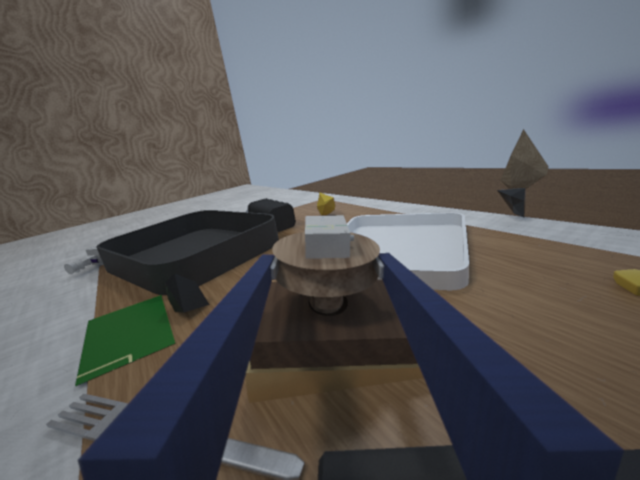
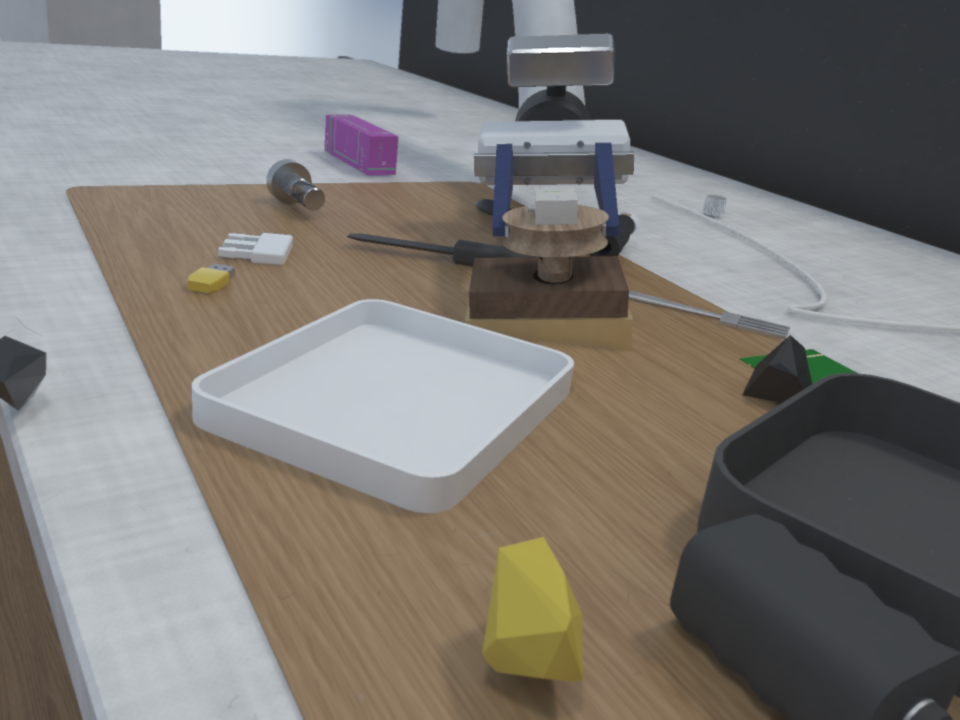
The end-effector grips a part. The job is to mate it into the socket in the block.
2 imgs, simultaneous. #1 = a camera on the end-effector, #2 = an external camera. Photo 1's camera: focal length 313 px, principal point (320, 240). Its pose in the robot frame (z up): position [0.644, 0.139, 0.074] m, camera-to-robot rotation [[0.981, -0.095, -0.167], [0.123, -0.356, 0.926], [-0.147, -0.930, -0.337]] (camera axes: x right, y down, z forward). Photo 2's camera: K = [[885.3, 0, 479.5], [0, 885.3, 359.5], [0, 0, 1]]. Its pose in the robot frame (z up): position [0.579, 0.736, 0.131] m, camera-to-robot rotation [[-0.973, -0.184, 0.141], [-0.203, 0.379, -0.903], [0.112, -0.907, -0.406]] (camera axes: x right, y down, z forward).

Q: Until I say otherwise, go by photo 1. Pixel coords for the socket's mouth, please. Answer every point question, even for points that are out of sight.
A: (328, 301)

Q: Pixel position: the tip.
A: (326, 301)

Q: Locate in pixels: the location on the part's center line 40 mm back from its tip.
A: (326, 231)

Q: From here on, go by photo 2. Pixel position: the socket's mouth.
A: (552, 275)

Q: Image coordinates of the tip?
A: (554, 275)

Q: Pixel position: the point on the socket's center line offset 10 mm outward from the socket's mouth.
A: (552, 257)

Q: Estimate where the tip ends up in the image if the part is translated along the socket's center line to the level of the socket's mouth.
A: (554, 275)

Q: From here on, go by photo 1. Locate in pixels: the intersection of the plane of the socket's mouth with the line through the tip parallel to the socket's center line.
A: (326, 301)
